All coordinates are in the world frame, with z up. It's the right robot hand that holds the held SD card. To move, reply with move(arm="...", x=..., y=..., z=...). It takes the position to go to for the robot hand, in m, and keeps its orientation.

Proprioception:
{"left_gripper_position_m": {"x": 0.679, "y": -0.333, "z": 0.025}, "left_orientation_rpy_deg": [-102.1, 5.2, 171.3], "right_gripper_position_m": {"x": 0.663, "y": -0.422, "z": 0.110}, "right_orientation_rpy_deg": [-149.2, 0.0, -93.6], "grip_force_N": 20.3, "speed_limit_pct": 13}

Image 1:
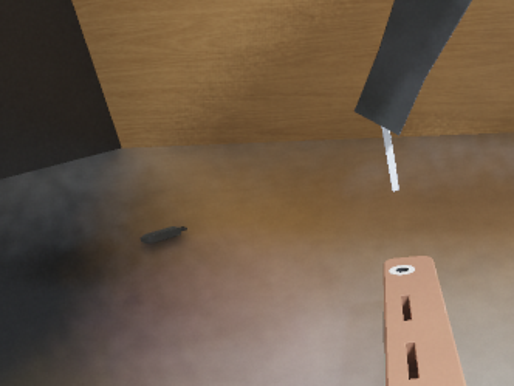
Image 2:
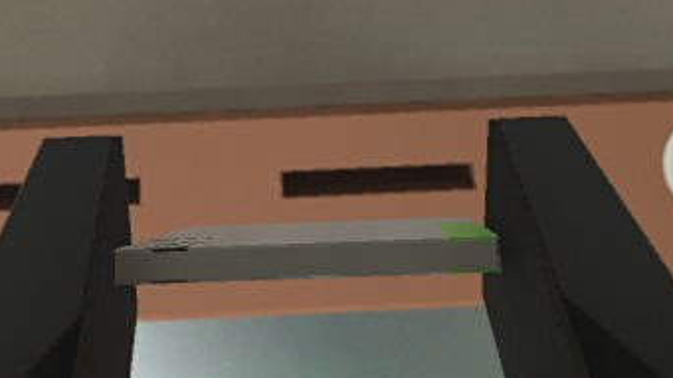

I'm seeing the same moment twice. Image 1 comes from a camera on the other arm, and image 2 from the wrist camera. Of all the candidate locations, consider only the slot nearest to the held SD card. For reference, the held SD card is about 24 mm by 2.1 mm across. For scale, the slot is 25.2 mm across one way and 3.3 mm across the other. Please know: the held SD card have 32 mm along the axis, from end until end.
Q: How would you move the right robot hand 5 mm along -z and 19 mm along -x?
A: move(arm="right", x=0.644, y=-0.422, z=0.105)
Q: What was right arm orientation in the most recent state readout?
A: [-149.2, 0.0, -93.6]
